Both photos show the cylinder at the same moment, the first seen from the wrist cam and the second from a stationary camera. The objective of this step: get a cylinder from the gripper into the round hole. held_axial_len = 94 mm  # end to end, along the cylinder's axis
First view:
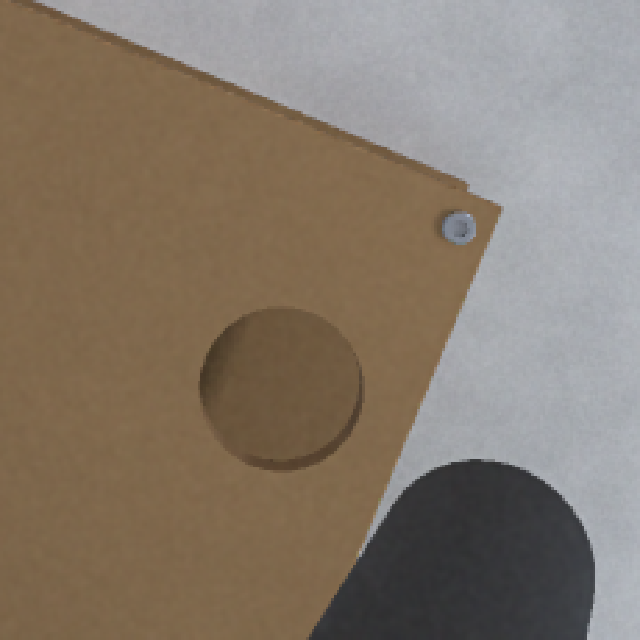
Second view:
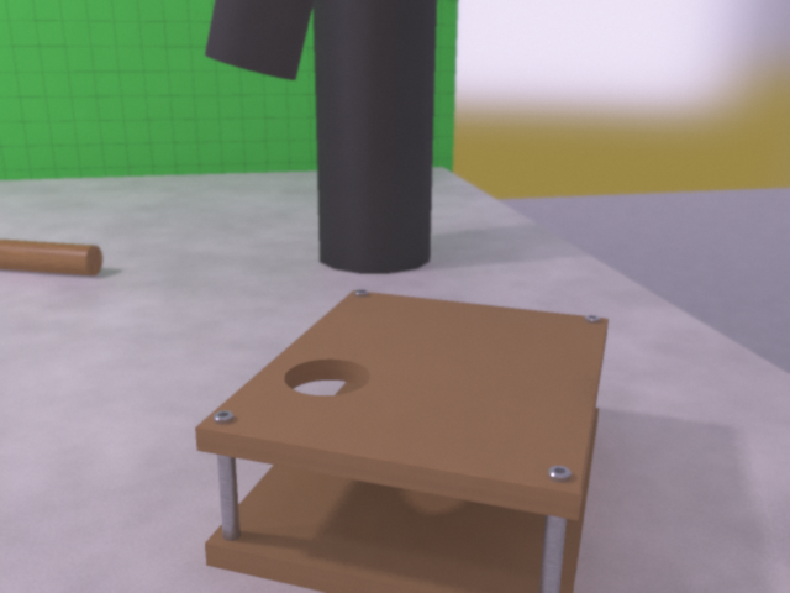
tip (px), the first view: (484, 569)
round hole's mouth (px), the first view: (281, 389)
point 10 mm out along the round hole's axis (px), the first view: (284, 402)
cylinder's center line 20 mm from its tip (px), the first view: (462, 625)
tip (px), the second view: (250, 67)
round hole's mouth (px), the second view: (327, 376)
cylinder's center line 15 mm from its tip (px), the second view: (263, 9)
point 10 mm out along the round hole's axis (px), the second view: (326, 345)
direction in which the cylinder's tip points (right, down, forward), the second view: [-0.27, 0.92, 0.30]
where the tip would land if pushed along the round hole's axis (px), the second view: (265, 376)
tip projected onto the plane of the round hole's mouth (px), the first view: (398, 398)
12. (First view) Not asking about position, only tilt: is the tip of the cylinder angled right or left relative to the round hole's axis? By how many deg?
right, 15 degrees
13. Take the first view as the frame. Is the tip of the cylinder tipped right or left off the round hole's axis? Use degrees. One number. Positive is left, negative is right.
-15
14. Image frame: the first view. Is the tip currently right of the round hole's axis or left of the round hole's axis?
right
